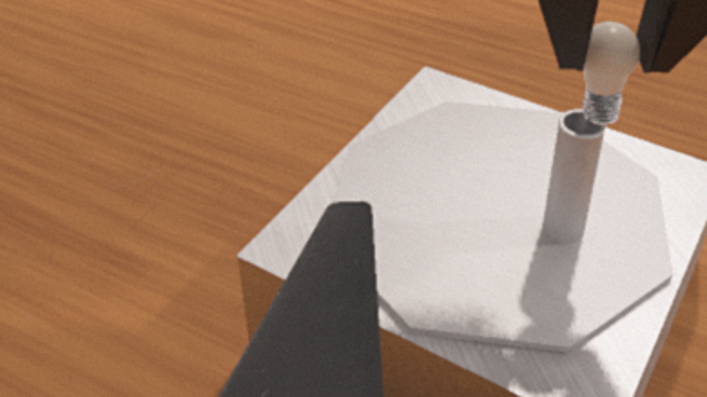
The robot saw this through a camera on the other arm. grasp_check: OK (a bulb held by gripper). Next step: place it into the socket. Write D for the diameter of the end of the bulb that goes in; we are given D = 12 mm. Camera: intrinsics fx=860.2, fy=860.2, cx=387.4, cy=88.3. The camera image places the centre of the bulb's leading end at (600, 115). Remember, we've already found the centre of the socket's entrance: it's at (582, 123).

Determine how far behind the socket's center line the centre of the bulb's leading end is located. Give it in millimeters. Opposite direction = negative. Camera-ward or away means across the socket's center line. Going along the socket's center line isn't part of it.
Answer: 2.2

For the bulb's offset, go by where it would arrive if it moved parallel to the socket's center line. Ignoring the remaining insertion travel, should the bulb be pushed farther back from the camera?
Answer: No.

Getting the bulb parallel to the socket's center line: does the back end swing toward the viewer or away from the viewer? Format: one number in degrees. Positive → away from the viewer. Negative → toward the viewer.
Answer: -2.5

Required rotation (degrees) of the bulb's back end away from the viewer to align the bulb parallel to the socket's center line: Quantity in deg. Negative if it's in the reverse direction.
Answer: -2.5

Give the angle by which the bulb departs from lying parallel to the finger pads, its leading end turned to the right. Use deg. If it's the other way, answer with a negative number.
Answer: 3.6

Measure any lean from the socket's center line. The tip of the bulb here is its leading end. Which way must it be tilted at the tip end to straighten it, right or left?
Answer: left

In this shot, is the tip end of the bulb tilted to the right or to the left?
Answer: It's tilted to the right.

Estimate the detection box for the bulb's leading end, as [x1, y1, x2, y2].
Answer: [582, 105, 618, 125]

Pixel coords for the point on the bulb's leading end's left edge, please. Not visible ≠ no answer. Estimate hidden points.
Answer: (582, 112)

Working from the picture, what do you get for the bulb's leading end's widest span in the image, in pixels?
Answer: 35

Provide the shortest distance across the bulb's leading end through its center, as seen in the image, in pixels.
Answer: 19

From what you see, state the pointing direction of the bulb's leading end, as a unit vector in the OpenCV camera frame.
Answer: [0.03, 0.84, 0.54]

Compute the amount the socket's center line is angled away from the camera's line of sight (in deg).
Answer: 52.8

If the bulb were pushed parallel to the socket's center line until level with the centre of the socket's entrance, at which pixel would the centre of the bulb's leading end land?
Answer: (599, 122)
